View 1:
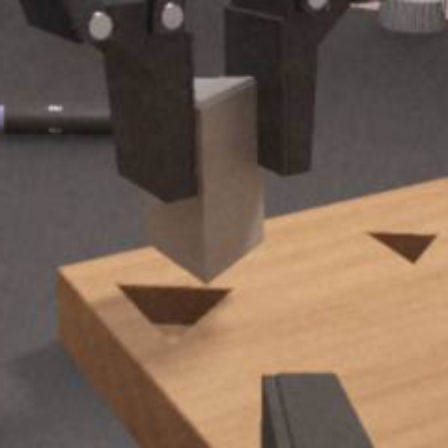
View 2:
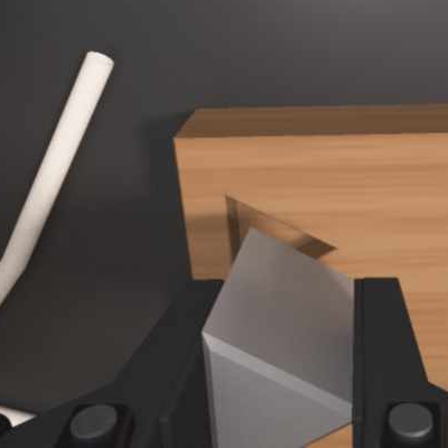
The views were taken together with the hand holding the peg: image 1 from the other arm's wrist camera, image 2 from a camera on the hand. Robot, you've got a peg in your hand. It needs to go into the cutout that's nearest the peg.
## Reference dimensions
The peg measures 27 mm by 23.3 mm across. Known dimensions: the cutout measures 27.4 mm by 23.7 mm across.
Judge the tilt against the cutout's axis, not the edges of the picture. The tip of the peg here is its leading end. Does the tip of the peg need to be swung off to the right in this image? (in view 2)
No.
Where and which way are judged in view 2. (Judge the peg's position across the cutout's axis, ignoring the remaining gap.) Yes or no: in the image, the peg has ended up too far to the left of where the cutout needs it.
No
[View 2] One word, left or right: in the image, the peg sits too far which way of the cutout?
right
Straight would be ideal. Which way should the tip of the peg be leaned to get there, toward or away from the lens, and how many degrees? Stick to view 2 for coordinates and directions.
Toward the lens, 6°
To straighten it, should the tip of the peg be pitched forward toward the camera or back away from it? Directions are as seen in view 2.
The tip should be pitched forward toward the camera.
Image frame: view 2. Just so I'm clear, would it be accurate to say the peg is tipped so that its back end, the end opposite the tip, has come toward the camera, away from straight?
Yes
